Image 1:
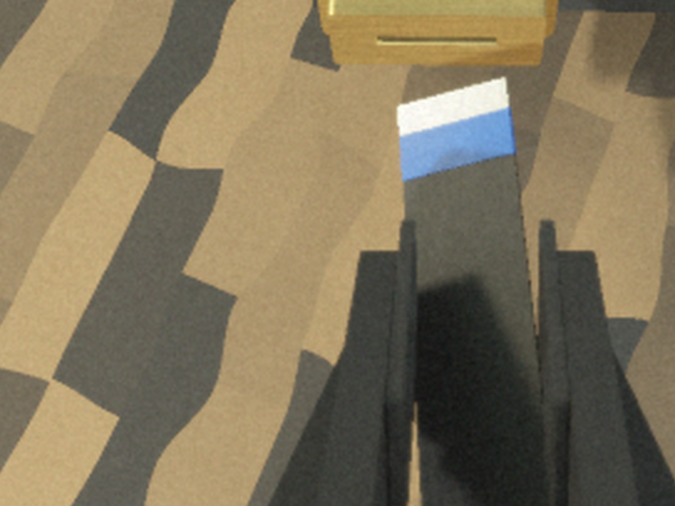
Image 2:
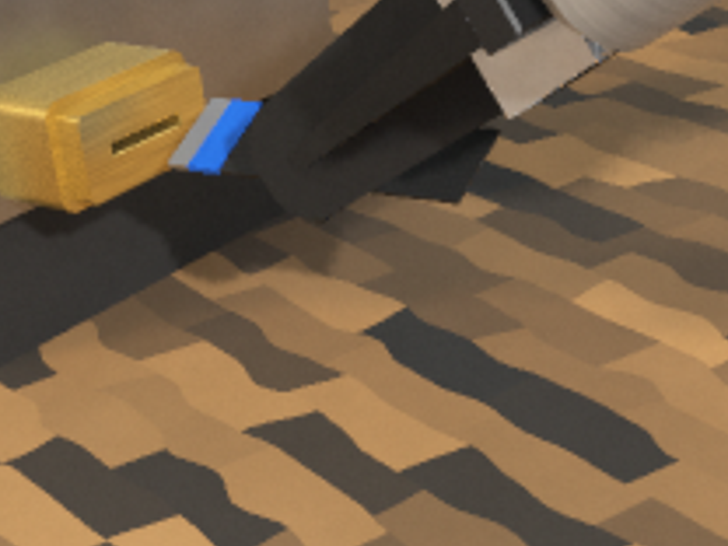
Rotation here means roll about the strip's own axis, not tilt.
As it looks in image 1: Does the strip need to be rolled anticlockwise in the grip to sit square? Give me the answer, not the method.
no
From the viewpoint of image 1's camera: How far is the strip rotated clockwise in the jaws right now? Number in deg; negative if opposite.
-23.0
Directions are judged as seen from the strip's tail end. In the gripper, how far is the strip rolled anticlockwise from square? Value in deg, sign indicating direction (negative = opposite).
23.0
